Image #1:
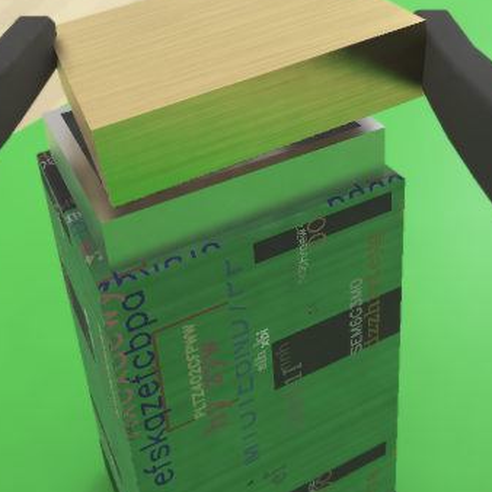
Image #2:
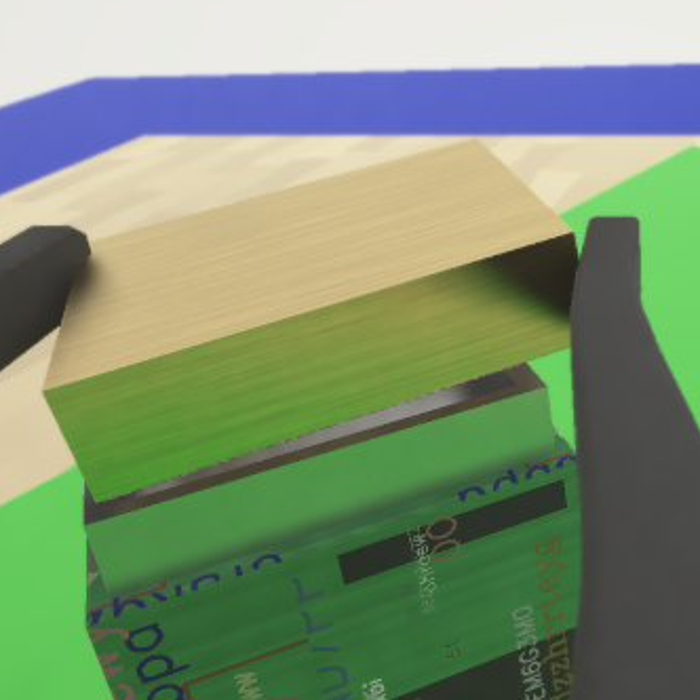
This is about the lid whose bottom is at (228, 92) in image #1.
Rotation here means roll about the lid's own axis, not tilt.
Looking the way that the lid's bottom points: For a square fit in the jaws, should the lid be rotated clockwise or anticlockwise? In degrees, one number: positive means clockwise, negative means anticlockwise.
24.3
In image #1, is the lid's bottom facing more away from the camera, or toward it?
Away
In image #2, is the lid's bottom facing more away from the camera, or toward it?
Away
